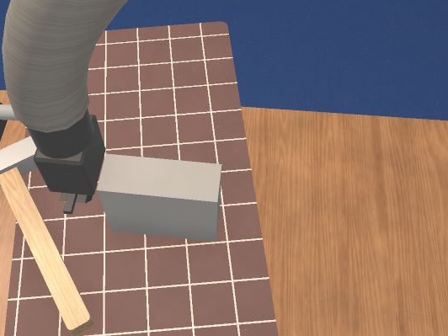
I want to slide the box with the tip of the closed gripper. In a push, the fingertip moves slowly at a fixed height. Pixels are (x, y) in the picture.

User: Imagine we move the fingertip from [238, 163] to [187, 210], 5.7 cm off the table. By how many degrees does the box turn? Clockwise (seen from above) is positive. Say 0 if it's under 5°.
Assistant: 37
